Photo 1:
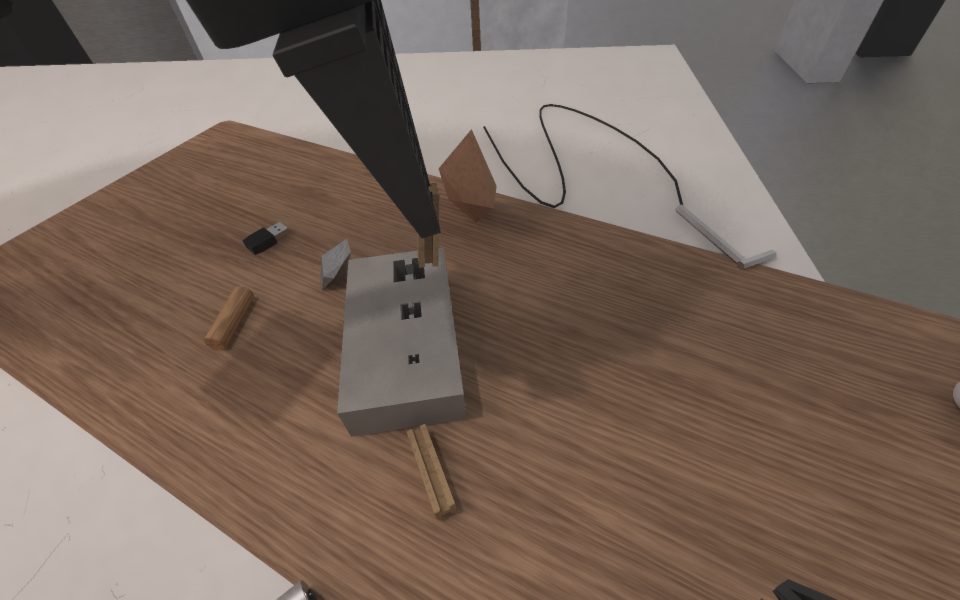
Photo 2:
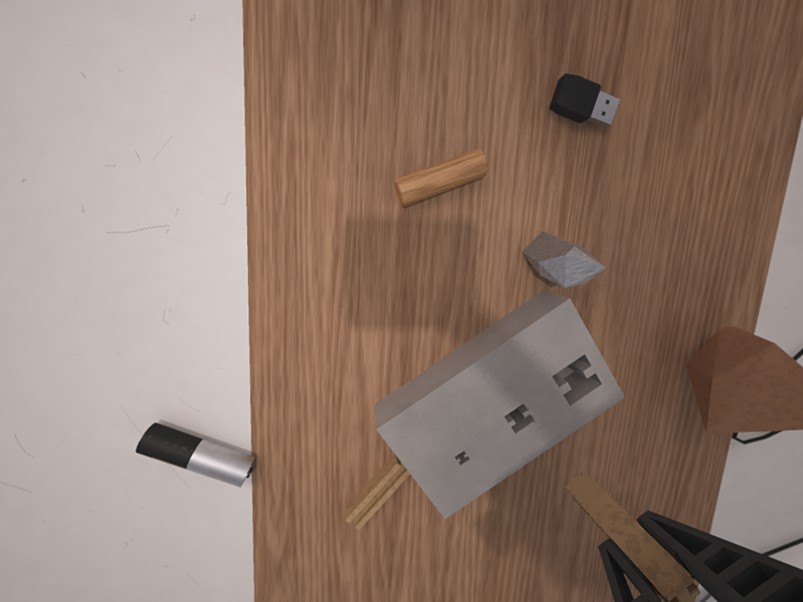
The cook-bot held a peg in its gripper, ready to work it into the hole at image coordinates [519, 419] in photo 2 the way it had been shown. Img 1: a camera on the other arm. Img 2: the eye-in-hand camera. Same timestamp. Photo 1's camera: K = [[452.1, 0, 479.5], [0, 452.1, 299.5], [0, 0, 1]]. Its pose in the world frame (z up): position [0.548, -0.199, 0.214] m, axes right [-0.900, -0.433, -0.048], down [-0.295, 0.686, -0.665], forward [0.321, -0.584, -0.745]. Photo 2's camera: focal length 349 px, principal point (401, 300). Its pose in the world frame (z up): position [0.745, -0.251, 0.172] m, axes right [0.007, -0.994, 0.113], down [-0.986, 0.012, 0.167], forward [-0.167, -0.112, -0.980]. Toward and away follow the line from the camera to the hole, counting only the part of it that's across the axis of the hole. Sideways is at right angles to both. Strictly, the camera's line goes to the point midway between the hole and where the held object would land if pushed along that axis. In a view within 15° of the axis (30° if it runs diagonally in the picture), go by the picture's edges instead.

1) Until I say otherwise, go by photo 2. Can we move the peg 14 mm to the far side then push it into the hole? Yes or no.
No. That move goes the wrong way. Tilt the peg's back end 8° to the near side, pivoting on its tip. Shift the peg 14 mm to the near side. Then push it straight in.
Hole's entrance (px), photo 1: (411, 310)
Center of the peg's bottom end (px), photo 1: (427, 261)
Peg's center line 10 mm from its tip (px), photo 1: (427, 245)
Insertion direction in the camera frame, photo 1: [0.05, 0.66, 0.75]
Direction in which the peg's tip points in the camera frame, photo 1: [-0.07, 0.71, 0.70]
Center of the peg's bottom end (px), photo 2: (578, 485)
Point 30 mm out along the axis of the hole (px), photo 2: (553, 457)
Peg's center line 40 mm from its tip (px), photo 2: (678, 590)
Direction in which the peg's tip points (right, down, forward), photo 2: [-0.23, -0.24, 0.94]
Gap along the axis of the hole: 33 mm
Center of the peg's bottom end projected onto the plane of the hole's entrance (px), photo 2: (536, 438)
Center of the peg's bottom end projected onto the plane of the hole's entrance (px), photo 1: (435, 304)
